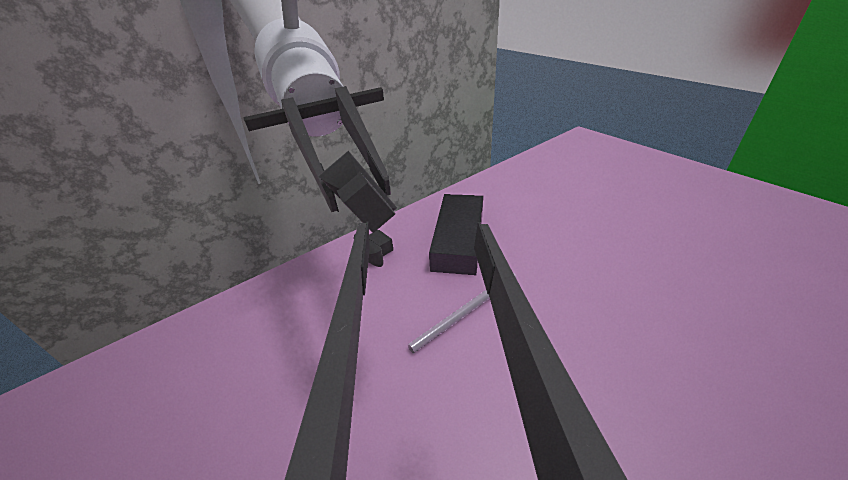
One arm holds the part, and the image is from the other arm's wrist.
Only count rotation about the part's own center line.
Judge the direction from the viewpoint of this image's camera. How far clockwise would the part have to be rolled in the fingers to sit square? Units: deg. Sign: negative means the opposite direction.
+26
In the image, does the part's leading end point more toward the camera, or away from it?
Toward
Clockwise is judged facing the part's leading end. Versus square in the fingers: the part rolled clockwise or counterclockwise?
Counterclockwise
